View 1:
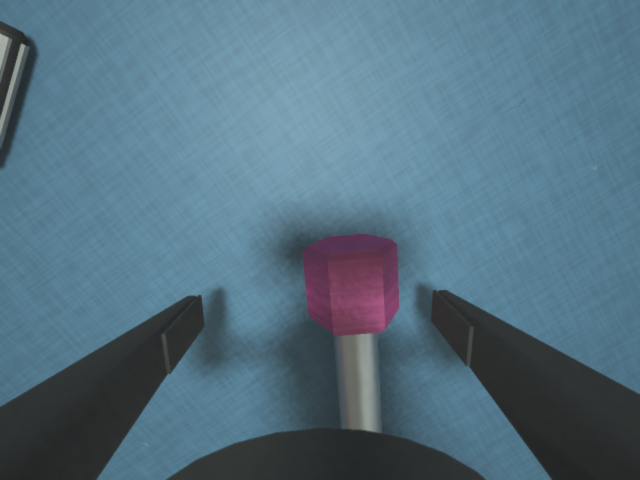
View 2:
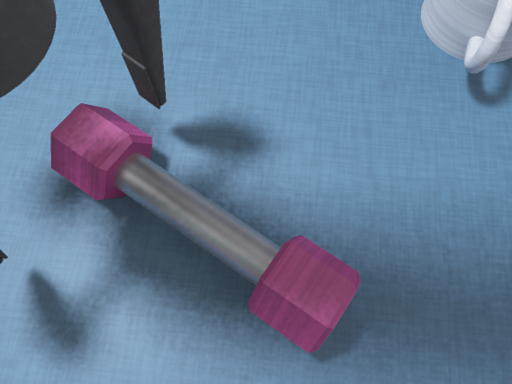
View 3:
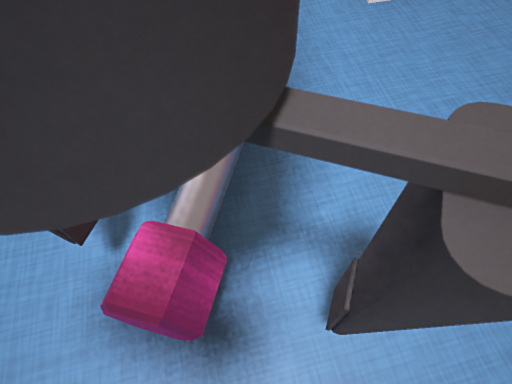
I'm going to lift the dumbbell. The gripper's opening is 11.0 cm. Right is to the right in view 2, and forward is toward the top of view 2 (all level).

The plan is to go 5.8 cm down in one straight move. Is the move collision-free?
No
